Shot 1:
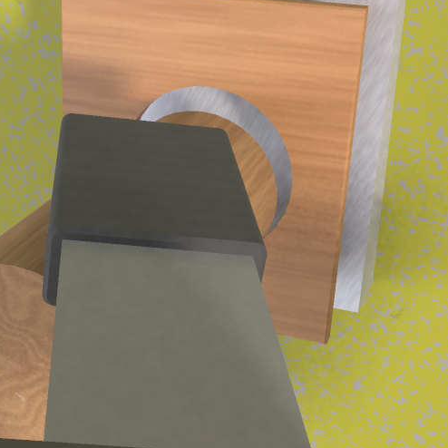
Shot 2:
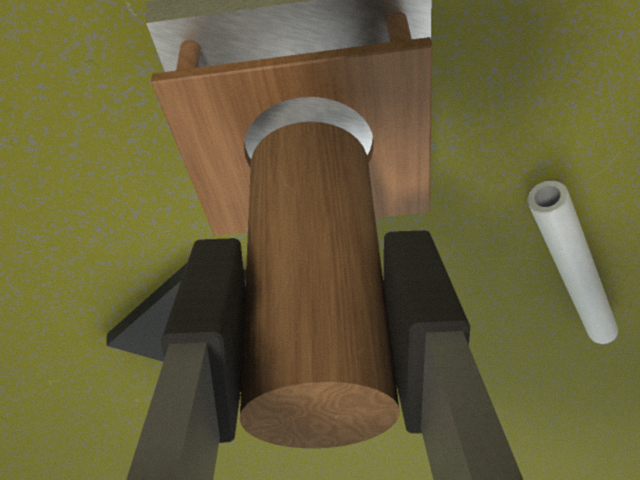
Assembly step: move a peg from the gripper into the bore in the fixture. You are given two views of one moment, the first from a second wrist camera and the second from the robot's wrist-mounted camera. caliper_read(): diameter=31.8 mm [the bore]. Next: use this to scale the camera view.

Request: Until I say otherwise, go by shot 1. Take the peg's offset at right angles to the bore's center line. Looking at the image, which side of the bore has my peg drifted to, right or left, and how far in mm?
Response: Right, 1.4 mm
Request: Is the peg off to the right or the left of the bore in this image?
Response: The right
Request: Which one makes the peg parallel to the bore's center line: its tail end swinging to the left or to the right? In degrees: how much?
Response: 0°
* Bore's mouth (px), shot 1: [205, 172]
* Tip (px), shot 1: [198, 189]
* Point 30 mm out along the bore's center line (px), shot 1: [141, 237]
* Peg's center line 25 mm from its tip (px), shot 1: [143, 246]
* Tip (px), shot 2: [309, 167]
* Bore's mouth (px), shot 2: [309, 149]
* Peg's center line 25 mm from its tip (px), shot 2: [313, 250]
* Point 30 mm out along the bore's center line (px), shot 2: [313, 244]
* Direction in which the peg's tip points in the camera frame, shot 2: [-0.04, -0.78, 0.63]
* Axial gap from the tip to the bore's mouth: 7.6 mm
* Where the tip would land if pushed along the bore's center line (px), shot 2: [308, 145]
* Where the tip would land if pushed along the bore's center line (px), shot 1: [212, 174]
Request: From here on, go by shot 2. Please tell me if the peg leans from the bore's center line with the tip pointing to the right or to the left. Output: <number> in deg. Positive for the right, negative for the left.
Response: 0
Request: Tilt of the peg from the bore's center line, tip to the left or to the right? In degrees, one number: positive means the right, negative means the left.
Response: 0
